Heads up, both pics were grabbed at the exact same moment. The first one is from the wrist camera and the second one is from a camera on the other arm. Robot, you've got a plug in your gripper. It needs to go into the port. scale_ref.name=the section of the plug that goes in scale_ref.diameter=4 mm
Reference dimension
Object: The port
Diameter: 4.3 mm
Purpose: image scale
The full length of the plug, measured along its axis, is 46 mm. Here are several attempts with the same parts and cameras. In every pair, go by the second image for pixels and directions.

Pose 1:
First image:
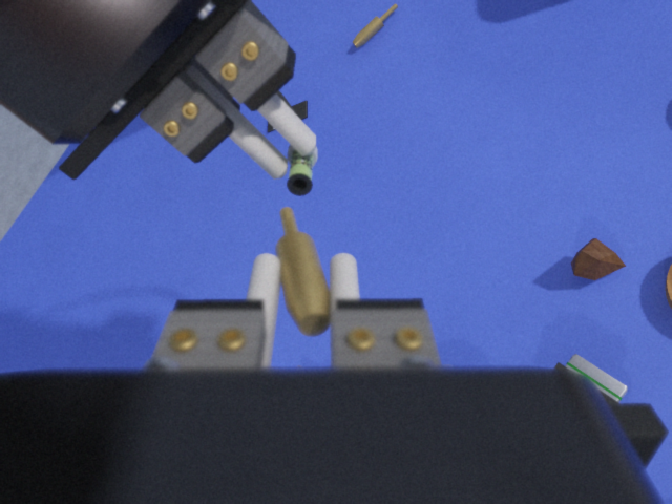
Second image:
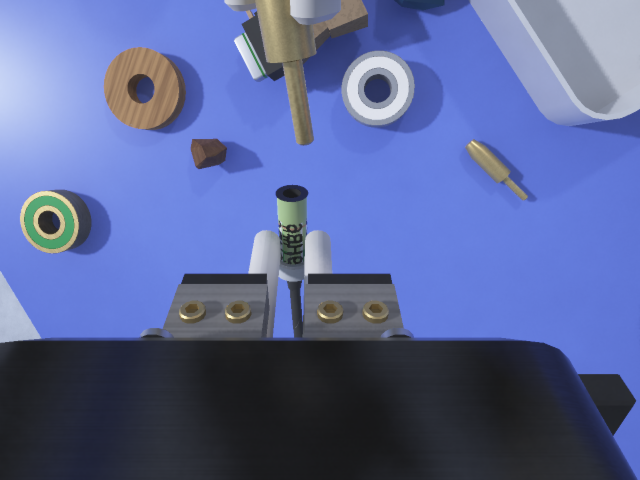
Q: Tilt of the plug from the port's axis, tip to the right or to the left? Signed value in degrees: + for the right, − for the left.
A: 8
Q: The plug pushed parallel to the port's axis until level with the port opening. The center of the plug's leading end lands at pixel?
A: (306, 195)

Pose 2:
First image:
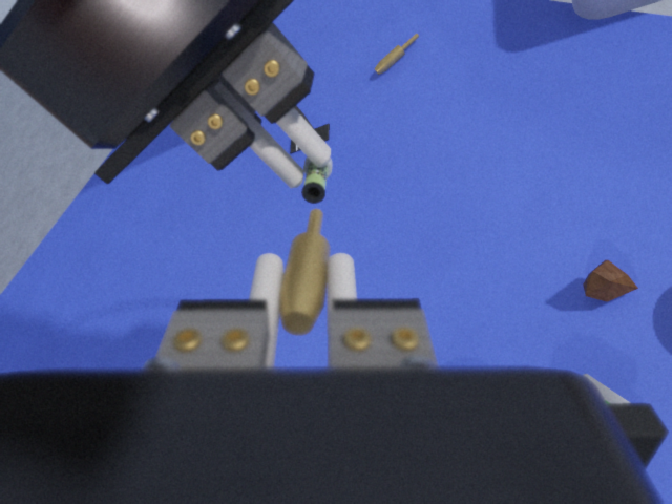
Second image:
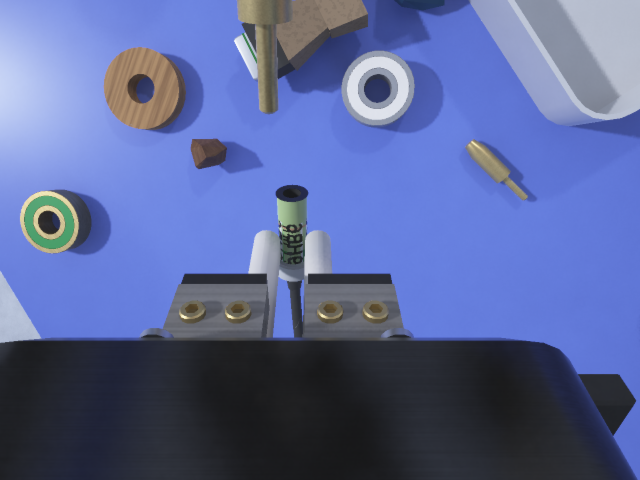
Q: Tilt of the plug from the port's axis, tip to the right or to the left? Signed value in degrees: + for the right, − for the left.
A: -1
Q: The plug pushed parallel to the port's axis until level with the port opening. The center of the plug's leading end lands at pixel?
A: (273, 195)

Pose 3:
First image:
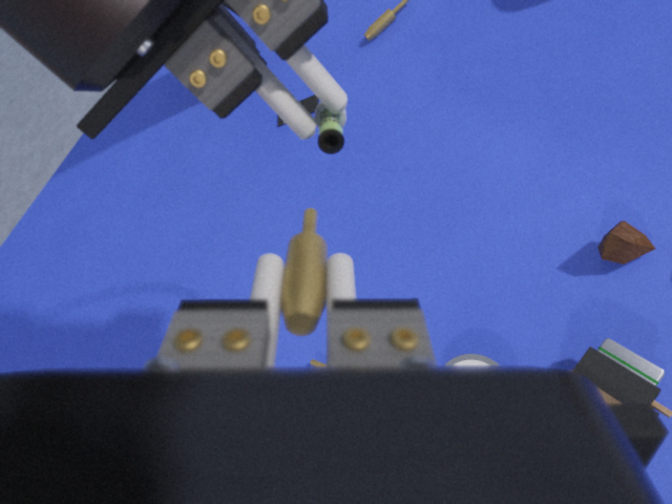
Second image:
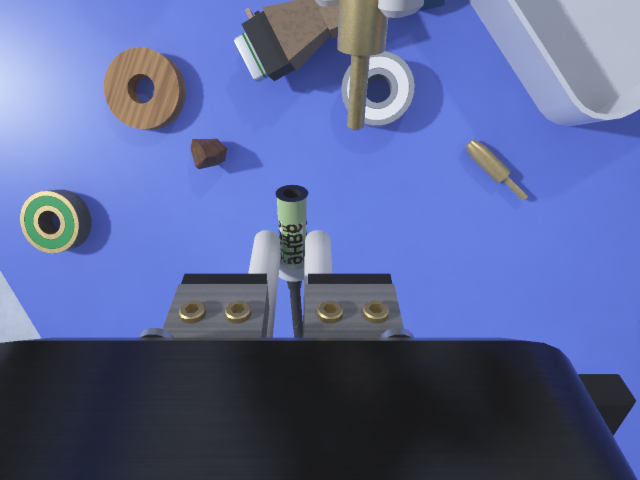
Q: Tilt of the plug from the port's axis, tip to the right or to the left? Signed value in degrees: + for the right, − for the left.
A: -1
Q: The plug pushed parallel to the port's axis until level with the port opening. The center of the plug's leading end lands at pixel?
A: (352, 176)
